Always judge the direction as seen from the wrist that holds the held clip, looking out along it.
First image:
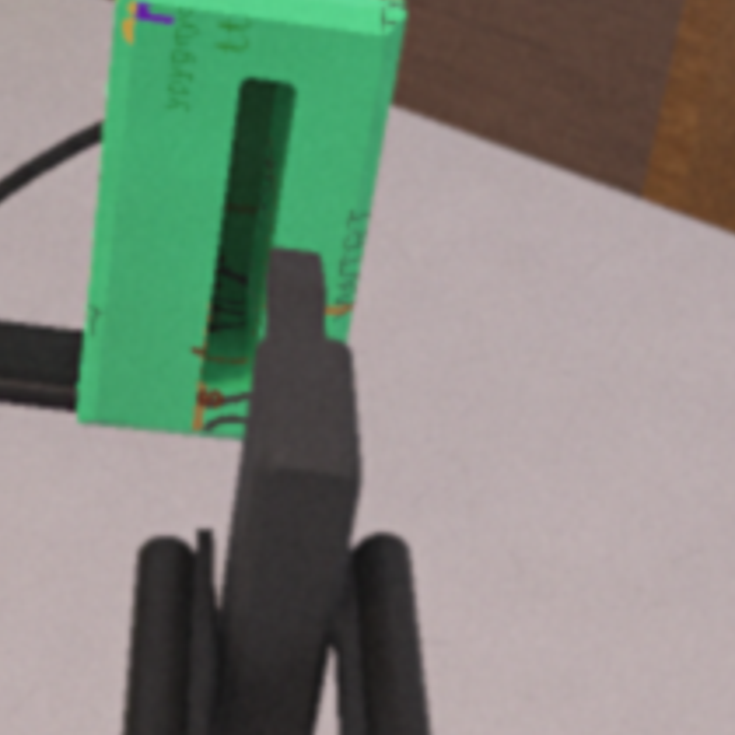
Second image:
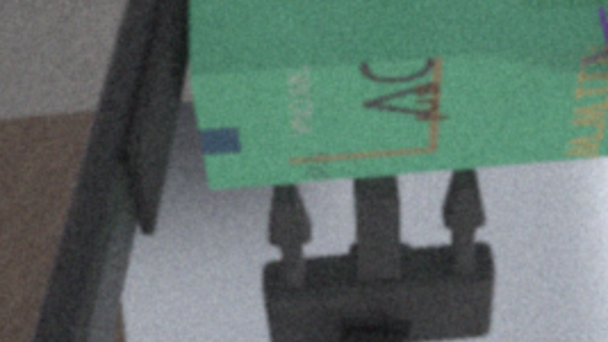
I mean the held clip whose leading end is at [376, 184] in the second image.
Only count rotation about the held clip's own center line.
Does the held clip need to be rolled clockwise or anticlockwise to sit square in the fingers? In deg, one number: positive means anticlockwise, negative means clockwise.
+8.5
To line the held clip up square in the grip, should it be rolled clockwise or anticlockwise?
anticlockwise
